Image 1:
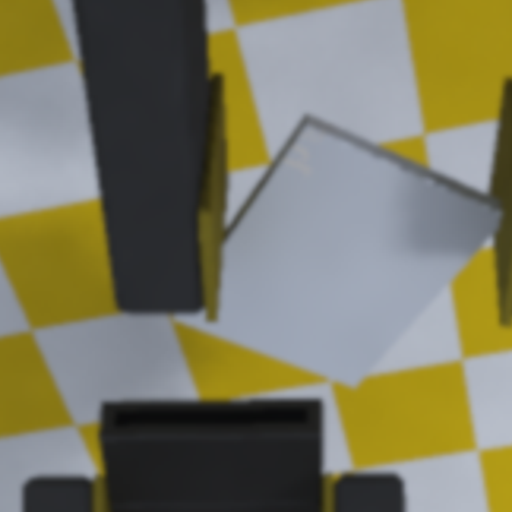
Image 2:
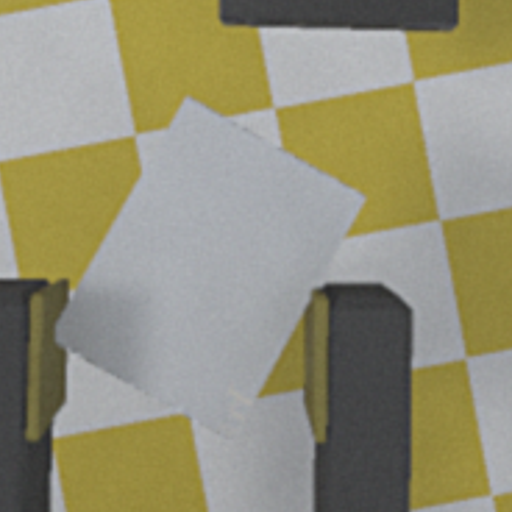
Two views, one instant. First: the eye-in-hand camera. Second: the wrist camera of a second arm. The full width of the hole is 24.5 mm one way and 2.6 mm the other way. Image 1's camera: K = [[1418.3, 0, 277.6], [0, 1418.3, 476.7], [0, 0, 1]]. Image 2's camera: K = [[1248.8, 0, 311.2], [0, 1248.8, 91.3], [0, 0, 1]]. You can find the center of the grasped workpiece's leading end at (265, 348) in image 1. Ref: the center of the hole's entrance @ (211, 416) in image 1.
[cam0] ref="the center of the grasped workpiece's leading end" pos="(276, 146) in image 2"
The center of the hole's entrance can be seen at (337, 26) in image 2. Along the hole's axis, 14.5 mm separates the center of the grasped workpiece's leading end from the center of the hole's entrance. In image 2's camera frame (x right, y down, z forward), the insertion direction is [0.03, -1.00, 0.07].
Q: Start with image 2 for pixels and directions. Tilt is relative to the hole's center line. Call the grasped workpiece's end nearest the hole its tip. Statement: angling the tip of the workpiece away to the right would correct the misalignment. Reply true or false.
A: false

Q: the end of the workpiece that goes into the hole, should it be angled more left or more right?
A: left

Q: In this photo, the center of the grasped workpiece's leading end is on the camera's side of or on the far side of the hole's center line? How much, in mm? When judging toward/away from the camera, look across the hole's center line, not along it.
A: camera's side, 1.8 mm

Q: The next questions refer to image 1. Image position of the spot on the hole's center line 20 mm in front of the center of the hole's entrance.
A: (205, 305)

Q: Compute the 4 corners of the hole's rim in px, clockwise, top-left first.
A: (115, 410), (308, 407), (308, 423), (114, 426)

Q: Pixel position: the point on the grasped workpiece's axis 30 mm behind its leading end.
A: (400, 178)

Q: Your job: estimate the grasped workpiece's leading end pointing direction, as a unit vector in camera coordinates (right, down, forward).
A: [-0.47, 0.51, 0.72]

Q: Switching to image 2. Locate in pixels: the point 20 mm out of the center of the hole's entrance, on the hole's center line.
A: (333, 194)

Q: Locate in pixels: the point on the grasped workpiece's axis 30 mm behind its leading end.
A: (149, 373)

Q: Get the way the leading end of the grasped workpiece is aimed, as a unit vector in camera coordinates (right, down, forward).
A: [0.49, -0.87, 0.10]

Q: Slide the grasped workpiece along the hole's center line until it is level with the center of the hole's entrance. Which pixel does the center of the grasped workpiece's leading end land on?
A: (280, 23)

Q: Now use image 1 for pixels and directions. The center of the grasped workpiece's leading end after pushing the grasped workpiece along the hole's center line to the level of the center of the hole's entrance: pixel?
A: (266, 427)
